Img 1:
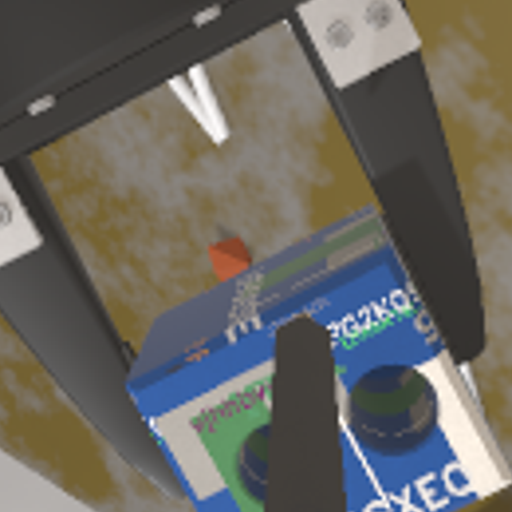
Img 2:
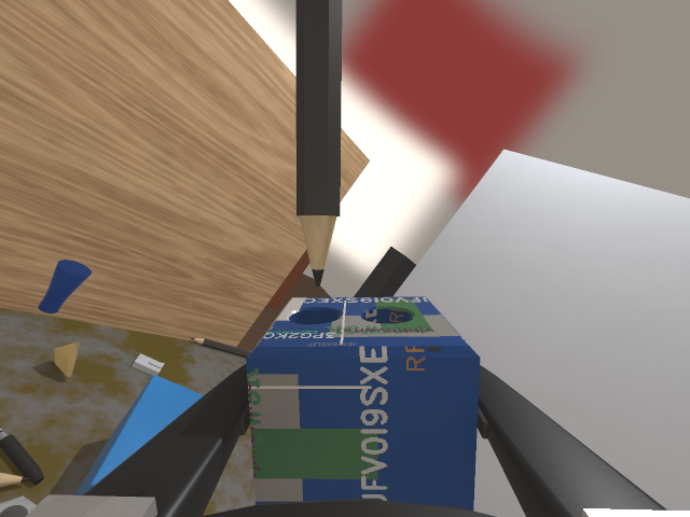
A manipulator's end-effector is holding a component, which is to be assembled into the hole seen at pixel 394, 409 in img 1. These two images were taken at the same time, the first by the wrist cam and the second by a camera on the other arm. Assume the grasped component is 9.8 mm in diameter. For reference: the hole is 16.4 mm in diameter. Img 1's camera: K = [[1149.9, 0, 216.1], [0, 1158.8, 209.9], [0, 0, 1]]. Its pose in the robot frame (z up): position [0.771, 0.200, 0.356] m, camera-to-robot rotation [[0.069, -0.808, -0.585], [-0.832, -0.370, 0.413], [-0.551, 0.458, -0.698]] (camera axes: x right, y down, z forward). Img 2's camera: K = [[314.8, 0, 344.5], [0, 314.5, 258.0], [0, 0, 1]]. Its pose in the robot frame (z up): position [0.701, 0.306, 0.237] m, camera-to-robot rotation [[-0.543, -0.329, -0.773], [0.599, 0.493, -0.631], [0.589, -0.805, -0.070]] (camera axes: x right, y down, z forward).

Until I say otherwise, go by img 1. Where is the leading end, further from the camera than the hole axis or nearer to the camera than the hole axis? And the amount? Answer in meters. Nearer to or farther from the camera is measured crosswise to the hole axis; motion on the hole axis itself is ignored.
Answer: Nearer, 0.0240 m

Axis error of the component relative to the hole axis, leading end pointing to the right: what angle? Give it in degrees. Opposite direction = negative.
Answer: 1

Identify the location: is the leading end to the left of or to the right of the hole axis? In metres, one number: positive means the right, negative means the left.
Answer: -0.0128

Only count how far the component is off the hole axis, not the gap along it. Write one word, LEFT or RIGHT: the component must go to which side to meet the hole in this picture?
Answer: RIGHT

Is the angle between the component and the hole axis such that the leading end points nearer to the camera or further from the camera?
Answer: Nearer

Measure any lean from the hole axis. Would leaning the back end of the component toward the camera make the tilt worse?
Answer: No
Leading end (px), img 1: (302,314)
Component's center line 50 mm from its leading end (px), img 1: (303,435)
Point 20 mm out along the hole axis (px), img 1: (404,449)
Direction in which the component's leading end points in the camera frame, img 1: [0.07, -0.21, 0.98]
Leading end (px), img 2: (317,286)
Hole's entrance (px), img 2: (314,314)
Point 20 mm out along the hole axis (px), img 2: (312,252)
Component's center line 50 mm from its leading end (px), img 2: (318,53)
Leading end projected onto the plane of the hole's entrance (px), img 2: (319,350)
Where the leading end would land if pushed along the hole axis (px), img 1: (301,292)

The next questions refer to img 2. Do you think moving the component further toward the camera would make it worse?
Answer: Yes

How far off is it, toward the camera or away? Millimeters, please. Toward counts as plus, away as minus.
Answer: +27.2 mm
